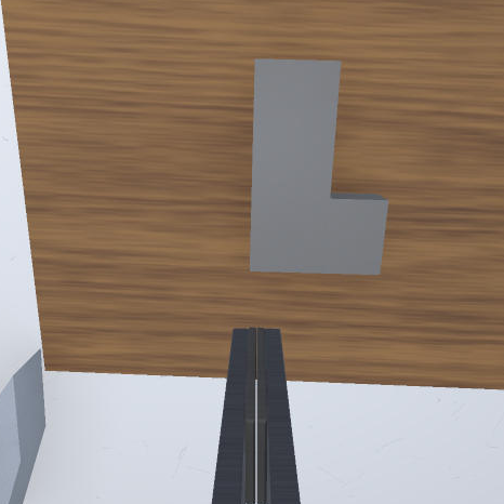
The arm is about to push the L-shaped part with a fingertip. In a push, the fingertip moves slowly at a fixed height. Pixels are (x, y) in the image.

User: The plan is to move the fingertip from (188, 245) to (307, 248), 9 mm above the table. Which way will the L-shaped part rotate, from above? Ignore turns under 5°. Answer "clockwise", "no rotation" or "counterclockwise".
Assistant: counterclockwise

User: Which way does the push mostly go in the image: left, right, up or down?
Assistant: right
